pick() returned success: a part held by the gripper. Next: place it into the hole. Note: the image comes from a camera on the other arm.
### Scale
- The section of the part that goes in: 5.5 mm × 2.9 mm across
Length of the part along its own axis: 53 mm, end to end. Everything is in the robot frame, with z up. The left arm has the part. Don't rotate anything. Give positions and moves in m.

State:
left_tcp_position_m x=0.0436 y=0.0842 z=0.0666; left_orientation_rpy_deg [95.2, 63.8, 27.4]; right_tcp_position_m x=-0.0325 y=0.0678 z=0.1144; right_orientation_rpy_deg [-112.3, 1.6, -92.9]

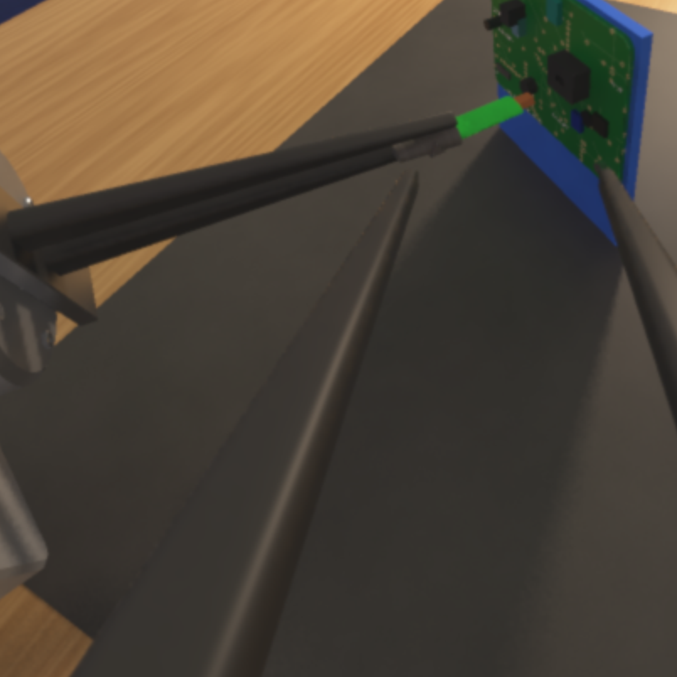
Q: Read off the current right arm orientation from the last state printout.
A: [-112.3, 1.6, -92.9]
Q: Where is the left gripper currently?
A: x=0.0436 y=0.0842 z=0.0666
